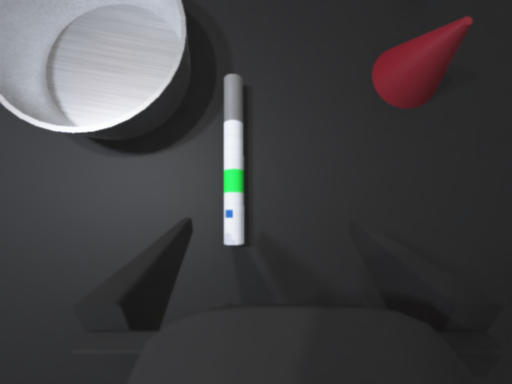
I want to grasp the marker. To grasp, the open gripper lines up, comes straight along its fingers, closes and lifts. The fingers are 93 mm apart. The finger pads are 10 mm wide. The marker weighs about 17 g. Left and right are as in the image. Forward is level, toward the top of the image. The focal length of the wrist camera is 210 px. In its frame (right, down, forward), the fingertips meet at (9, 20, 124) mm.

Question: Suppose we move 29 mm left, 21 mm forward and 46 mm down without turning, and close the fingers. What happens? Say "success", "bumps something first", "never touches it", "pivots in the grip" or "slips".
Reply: success

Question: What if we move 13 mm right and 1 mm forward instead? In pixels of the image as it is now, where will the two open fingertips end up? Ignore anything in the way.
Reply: (214, 222) and (371, 223)

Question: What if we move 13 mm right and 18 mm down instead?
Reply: (219, 223) and (355, 223)

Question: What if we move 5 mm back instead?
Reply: (192, 233) and (349, 234)

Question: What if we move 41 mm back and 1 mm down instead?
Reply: (190, 295) and (351, 296)
